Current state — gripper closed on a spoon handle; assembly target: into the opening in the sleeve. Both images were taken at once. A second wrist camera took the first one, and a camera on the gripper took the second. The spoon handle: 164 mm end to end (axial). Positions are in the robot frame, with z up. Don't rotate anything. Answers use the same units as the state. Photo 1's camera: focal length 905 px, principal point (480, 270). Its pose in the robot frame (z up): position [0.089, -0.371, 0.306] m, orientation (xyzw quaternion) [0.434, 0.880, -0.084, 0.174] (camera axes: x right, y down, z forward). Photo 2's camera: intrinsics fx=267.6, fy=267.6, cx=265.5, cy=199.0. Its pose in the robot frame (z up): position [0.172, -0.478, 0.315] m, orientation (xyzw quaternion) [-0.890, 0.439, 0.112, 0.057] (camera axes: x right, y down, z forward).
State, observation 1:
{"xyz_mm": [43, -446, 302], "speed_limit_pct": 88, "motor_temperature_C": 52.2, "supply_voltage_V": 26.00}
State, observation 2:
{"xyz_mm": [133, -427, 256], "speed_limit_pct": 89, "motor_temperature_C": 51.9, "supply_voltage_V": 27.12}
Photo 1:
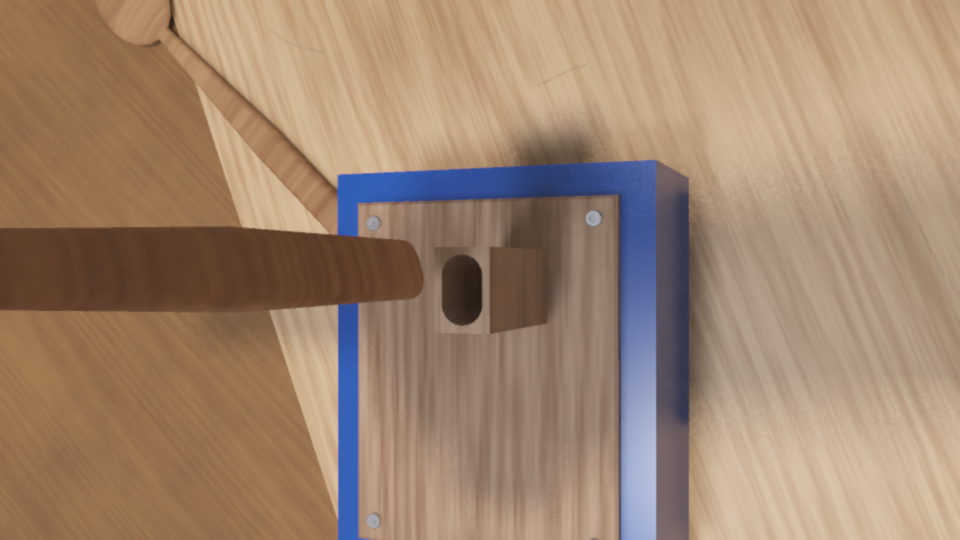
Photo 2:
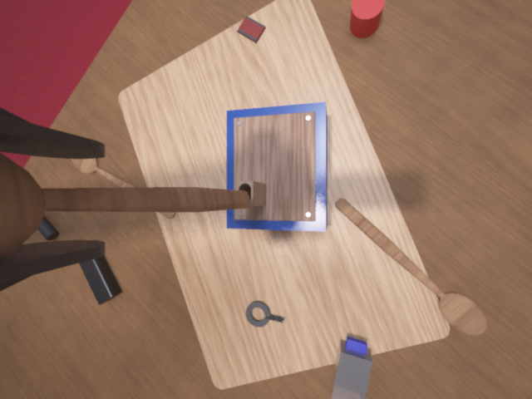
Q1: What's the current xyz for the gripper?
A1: [133, -427, 256]

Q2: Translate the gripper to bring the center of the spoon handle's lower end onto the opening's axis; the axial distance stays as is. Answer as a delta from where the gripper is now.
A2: [0, 7, 0]

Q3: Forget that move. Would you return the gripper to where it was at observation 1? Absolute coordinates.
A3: [43, -446, 302]

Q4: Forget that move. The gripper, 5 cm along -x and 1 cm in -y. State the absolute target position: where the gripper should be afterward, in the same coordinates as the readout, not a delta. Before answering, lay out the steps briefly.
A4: Now at [133, -427, 256]
Move by [-50, -10, 0]
x: 133 - 50 = 83
y: -427 - 10 = -437
z: 256 + 0 = 256
Answer: [83, -437, 256]
